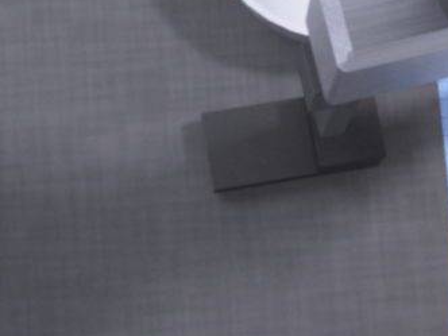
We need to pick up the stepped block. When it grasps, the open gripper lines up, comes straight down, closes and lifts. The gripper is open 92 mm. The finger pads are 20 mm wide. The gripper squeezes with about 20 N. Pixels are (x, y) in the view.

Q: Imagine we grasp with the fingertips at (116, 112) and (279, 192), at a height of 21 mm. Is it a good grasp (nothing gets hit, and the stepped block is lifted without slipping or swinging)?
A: No.
